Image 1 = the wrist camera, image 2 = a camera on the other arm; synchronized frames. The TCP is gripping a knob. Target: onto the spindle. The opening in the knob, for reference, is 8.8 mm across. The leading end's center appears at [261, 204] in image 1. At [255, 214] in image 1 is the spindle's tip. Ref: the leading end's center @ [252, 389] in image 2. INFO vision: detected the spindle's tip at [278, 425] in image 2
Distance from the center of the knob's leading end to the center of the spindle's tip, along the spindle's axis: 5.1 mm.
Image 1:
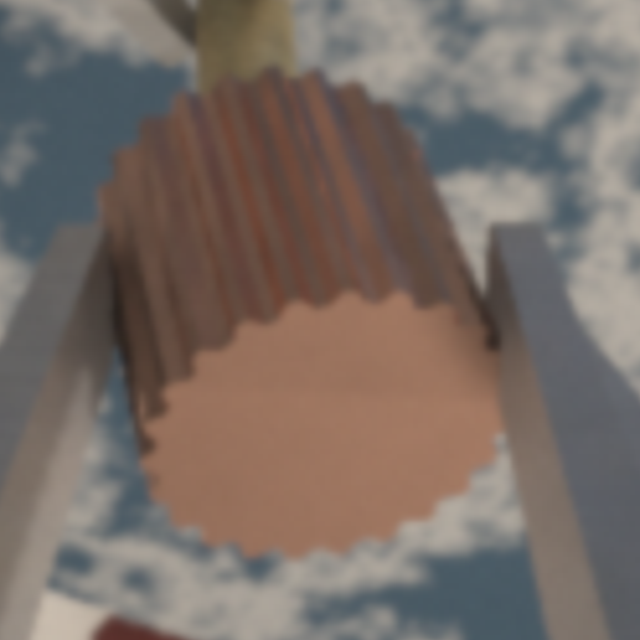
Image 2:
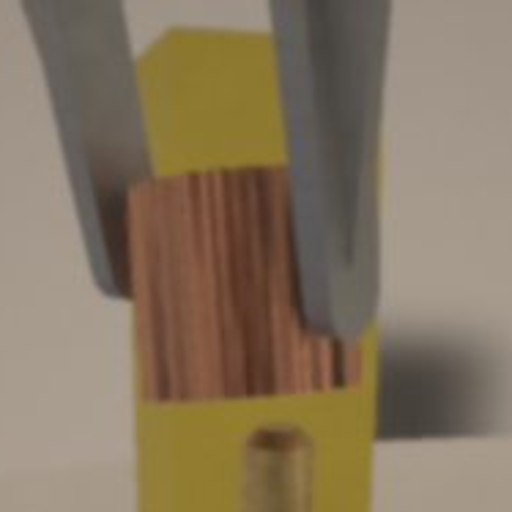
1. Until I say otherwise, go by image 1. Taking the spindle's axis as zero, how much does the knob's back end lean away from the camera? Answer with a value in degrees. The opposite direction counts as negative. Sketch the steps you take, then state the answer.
If it were straight, the knob would be seen about 37° from end-on
It's seen about 41° from end-on
Its back end leans 41 - 37 = 4° away from the camera, so its leading end points towards the camera
Final answer: 4
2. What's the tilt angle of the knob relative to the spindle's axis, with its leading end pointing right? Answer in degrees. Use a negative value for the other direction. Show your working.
Leading end at [261, 204]
20 mm back along its center line: [322, 401]
If it were straight, that would be at [273, 394]
The difference has a component of 48.2 px right
At about 15.8 px/mm, that's 48.2 / 15.8 = 3.1 mm
Its back end leans asin(3.1 / 20) = 9° that way, so its leading end points left
Final answer: -9
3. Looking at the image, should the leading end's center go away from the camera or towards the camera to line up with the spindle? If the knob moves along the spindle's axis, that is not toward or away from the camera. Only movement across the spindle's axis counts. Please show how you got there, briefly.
Image 1: leading end at [261, 204], spindle at [255, 214]
Image 2: leading end at [252, 389], spindle at [278, 425]
Let g be the gap along the axis, d the offset away from image 1's camera, and s the offset to the right in image 1
s ≈ 0.5 mm
In image 1 it looks -0.7 mm out along the axis: 0.6 g + 0.8 d = -0.7
In image 2 it looks 4.0 mm out along the axis: 0.97 g + 0.21 d + 0.13 s = 4.0
Solving: g = 5.1 mm, d = -4.7 mm
Final answer: Away
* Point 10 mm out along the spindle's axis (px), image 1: [260, 299]
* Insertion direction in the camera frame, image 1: [-0.09, -0.63, 0.77]
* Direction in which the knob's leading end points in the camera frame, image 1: [-0.24, -0.66, 0.72]
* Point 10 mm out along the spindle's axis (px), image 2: [281, 340]
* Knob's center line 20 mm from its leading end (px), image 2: [239, 210]
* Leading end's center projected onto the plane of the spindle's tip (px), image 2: [251, 433]
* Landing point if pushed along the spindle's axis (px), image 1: [259, 163]
